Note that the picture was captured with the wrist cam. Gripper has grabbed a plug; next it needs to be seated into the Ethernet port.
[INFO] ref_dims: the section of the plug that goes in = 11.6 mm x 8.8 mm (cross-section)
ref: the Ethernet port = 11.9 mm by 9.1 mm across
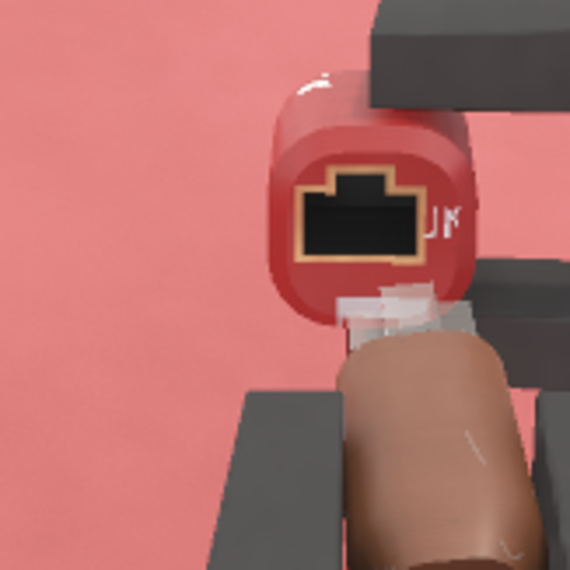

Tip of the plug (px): (411, 337)
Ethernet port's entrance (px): (360, 224)
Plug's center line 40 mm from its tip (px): (442, 535)
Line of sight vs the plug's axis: 23°
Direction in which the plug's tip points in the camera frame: [-0.01, -0.45, 0.89]
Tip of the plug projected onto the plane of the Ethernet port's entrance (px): (406, 254)
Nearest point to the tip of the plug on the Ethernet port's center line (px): (361, 304)
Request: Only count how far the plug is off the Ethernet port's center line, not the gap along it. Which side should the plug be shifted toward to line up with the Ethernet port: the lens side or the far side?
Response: the lens side
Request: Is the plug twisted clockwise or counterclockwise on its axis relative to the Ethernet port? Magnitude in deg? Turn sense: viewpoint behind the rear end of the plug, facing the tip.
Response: Counterclockwise, 6°
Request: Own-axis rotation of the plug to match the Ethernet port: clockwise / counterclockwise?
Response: Clockwise
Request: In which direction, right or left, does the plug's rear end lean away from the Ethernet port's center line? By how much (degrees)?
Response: Right, 2°
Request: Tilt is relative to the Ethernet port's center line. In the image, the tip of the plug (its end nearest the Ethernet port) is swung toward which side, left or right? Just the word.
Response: left
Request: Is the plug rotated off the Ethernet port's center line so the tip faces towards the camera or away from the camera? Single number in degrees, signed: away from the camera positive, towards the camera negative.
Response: 0
